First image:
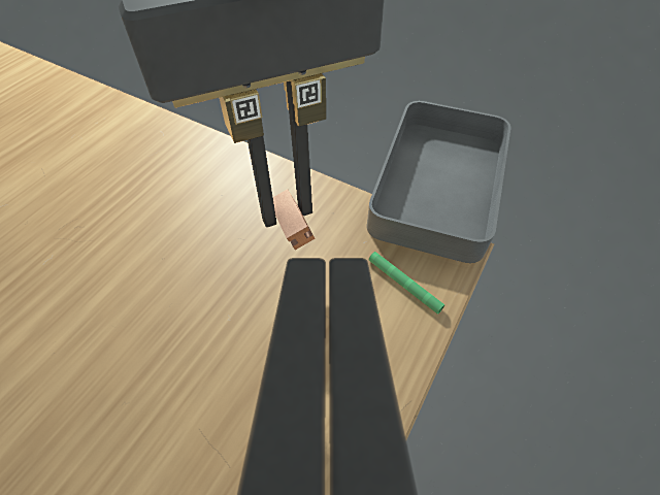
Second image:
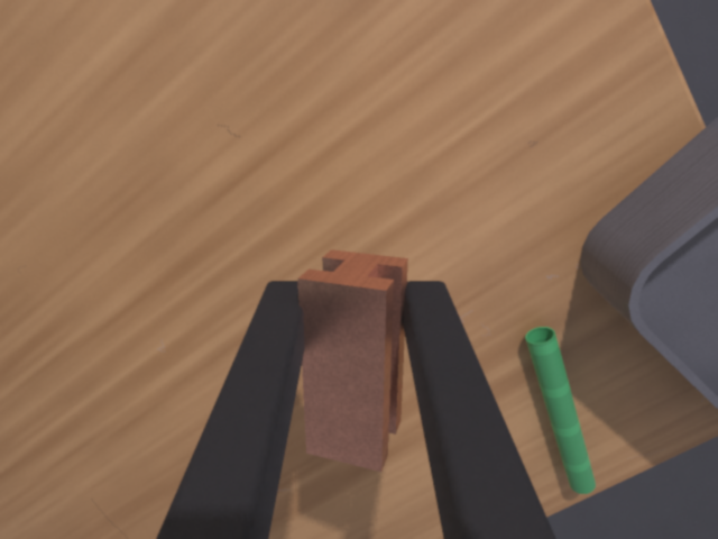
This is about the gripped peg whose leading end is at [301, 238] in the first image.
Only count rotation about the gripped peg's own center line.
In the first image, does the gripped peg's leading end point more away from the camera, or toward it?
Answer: toward
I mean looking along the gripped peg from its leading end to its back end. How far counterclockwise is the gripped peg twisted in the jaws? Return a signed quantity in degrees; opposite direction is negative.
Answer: 19
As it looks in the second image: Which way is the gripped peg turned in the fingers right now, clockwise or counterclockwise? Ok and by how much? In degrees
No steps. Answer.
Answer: clockwise, 19 degrees
